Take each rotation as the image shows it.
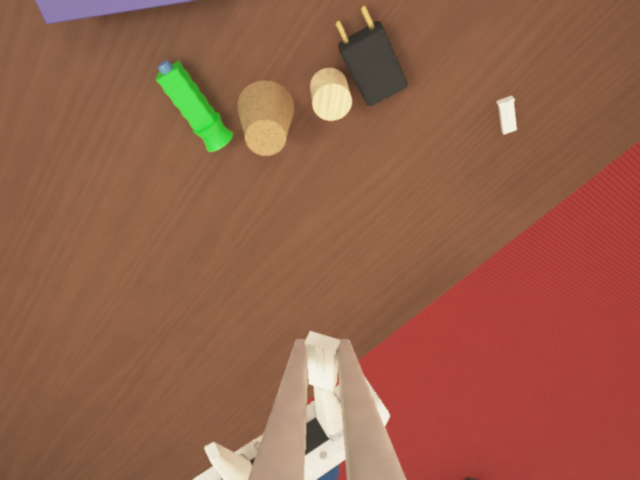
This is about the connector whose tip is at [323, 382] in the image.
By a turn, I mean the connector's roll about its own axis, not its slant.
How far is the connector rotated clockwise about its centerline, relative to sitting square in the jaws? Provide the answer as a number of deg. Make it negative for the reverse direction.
20

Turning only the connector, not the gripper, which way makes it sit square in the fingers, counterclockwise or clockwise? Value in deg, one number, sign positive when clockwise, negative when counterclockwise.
-20
